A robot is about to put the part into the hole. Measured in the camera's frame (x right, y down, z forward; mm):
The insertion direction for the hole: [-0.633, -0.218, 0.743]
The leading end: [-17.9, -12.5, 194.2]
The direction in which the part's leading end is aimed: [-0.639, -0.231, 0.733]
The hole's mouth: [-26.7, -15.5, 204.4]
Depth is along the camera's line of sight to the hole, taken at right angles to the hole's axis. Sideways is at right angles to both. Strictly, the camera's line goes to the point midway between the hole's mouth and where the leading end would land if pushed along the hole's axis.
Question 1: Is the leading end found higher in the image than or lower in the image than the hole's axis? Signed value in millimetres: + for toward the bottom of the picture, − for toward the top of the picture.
0
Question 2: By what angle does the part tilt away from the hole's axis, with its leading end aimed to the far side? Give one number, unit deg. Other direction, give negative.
-1
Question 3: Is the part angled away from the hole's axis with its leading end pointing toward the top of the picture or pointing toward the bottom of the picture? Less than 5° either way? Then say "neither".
neither
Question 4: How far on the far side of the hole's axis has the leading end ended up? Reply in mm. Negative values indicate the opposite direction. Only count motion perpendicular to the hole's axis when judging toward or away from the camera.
0
